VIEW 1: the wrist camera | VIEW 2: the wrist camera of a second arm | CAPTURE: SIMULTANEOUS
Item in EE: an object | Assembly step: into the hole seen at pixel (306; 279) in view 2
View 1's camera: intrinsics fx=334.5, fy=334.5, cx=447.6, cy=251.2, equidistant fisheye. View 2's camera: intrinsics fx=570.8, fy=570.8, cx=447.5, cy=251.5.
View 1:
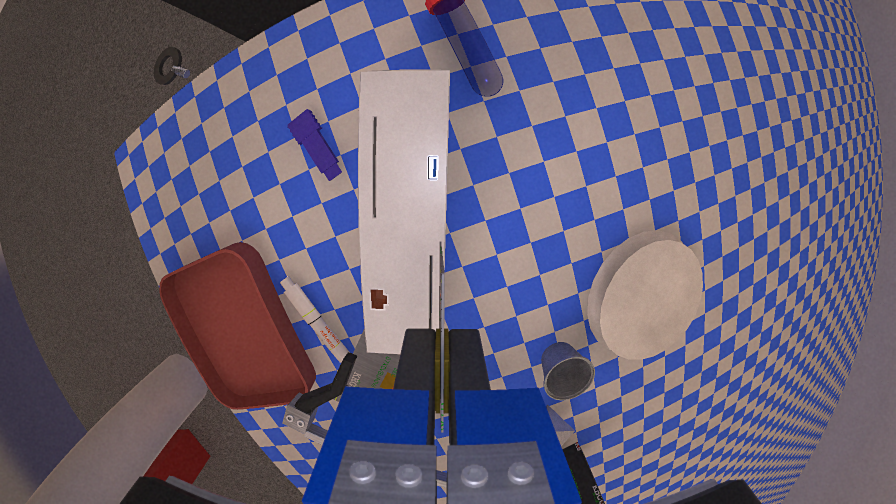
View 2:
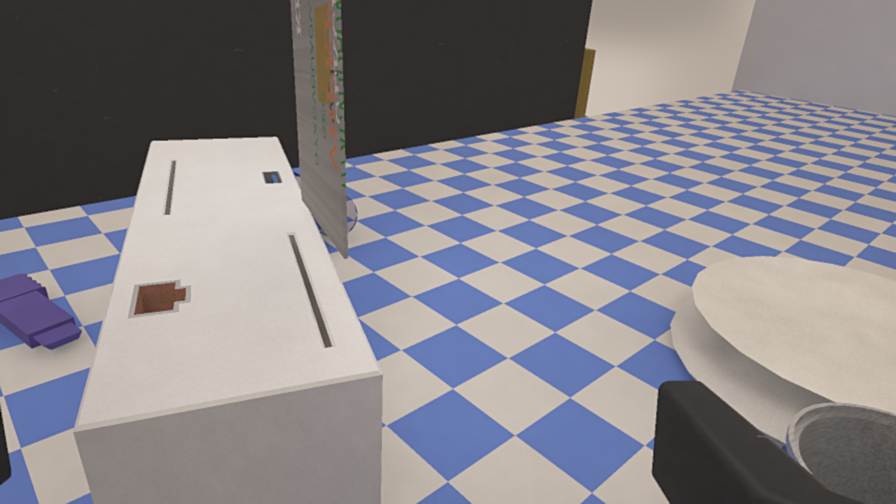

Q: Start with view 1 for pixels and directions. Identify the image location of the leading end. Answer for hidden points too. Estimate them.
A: (440, 290)
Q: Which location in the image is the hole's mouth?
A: (430, 301)
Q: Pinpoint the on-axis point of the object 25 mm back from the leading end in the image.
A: (440, 304)
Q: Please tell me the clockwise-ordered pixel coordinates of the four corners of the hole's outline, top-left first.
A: (429, 257), (432, 257), (431, 340), (429, 340)
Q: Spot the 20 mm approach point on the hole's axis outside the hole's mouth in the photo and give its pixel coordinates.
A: (429, 316)
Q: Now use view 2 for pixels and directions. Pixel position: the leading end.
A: (320, 224)
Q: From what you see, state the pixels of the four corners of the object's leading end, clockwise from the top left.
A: (302, 201), (305, 201), (346, 256), (342, 257)
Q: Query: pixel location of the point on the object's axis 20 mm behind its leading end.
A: (317, 141)
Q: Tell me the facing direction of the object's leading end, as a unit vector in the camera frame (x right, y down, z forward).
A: [-0.03, 0.95, 0.31]
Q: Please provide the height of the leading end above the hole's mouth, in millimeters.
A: 9.0
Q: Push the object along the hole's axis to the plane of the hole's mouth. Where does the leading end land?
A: (322, 258)
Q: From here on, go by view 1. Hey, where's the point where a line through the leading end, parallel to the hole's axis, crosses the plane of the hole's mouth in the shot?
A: (440, 285)
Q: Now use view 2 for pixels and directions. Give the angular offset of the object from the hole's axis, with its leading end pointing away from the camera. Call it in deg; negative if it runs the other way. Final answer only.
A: -8
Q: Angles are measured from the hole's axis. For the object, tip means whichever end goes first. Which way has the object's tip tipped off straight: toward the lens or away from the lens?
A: Toward the lens, by 8°.
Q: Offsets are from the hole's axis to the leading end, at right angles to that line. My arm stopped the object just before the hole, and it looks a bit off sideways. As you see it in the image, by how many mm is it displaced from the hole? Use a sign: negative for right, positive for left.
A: -3.8 mm
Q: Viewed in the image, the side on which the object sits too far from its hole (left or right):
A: Right
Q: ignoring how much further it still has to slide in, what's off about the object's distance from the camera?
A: it's too far
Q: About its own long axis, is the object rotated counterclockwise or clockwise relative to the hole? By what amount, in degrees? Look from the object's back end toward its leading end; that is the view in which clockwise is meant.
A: 1° counterclockwise
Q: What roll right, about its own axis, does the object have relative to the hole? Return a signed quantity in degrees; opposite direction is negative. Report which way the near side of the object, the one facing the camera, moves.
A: 1
